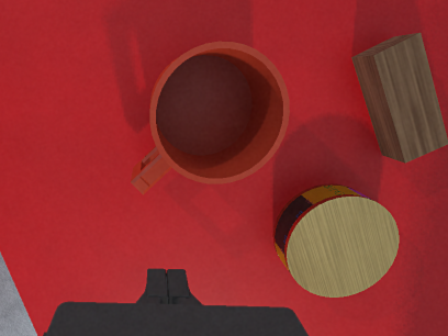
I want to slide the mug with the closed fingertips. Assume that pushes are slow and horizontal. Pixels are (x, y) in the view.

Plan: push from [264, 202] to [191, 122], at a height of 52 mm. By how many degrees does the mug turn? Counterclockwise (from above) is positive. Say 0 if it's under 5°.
-28
